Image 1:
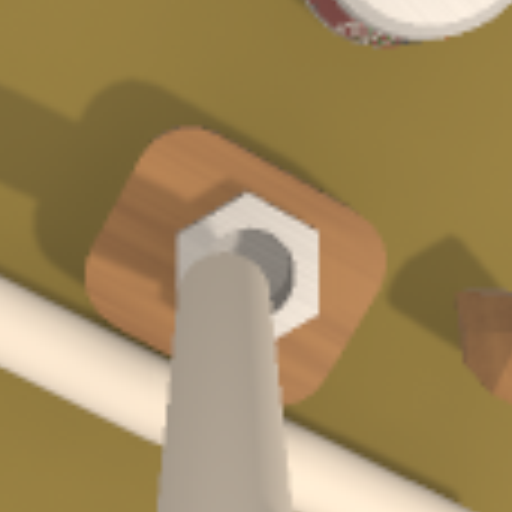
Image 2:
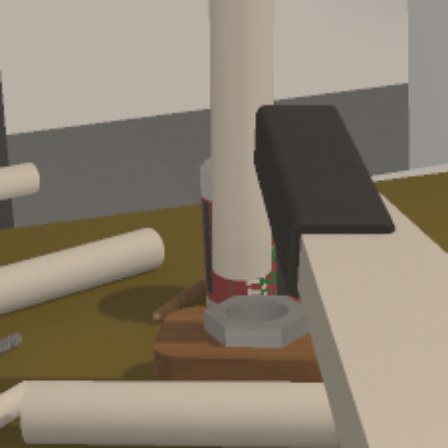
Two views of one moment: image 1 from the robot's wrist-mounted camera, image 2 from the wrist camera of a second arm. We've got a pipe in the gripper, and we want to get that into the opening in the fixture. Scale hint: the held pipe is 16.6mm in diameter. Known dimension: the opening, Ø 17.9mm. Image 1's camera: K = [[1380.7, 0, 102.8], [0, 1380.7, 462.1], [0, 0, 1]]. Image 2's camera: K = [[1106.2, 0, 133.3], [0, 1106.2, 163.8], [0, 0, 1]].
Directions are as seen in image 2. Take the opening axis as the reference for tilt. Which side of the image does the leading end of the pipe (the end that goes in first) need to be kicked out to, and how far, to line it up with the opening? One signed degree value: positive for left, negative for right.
-2°
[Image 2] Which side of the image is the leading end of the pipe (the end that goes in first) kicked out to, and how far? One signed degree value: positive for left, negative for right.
2°
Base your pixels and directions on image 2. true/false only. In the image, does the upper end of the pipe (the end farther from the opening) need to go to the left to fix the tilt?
true
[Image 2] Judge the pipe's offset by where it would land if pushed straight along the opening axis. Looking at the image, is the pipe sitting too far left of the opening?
Yes
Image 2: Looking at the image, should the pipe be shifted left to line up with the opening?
No
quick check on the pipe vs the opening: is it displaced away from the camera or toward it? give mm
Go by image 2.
toward the camera, 4 mm
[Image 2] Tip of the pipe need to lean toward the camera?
Yes
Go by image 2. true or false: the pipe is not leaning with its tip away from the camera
false
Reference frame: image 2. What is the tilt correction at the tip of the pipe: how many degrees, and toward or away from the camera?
9° toward the camera
